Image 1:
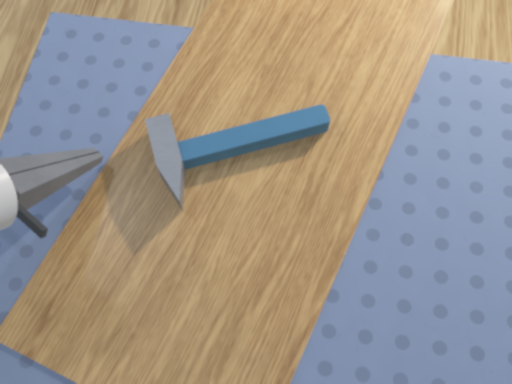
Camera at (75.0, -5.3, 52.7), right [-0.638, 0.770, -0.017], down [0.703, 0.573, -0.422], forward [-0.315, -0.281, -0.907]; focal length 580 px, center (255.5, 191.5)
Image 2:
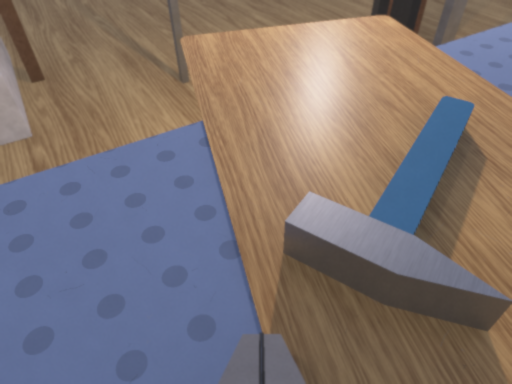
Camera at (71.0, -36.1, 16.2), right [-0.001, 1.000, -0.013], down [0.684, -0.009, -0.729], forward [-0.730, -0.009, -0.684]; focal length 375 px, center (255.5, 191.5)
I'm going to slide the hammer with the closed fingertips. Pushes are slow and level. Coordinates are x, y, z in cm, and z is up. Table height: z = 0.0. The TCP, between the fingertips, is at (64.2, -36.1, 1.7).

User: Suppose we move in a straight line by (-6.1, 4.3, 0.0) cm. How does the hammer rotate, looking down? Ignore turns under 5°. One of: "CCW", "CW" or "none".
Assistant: CW

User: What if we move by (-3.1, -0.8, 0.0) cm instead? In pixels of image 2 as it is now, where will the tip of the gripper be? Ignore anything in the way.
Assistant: (243, 275)
